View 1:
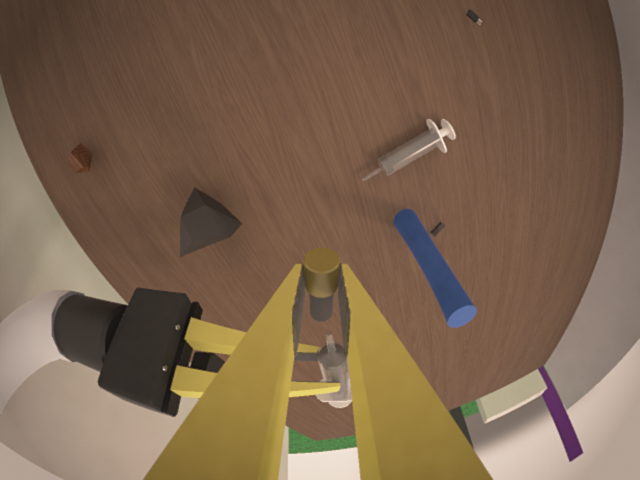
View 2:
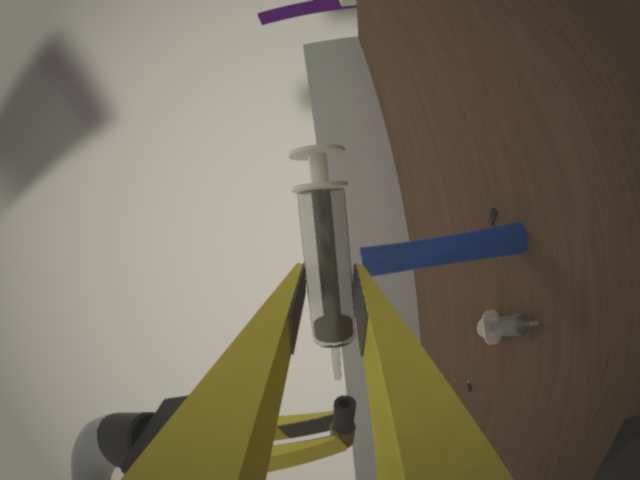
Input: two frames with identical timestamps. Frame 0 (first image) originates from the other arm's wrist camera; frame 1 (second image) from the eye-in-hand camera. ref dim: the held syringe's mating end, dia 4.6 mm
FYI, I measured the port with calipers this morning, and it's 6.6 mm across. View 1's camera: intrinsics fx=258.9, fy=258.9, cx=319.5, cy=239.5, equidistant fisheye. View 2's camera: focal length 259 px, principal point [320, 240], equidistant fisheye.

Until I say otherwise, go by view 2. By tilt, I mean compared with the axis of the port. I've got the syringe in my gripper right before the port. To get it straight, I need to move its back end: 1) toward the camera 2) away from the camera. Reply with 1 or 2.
1
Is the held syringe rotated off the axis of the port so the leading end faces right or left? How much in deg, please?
right, 5.7 deg
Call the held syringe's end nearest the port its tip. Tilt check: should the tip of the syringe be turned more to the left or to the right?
left
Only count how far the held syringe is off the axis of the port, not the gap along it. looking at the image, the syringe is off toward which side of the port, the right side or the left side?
the left side
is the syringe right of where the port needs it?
no
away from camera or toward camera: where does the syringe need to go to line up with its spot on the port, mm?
toward camera, 3.9 mm
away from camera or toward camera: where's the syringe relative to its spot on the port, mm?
away from camera, 3.9 mm
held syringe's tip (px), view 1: [328, 332]
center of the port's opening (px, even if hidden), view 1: [321, 312]
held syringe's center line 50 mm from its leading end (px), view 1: [335, 370]
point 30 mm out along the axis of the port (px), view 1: [320, 338]
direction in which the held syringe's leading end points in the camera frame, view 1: [-0.12, -0.80, -0.58]
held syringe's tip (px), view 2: [337, 378]
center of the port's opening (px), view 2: [345, 403]
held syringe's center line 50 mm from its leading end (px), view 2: [329, 283]
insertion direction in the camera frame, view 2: [0.01, 0.97, 0.24]
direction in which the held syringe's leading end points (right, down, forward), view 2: [0.10, 0.99, 0.12]
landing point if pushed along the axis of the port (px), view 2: [337, 397]
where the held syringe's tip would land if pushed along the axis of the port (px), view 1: [329, 318]
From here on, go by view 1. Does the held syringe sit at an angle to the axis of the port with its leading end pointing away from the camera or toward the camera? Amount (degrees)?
away, 5.1 deg
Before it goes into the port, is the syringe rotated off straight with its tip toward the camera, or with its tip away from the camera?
It's rotated with its tip away from the camera.
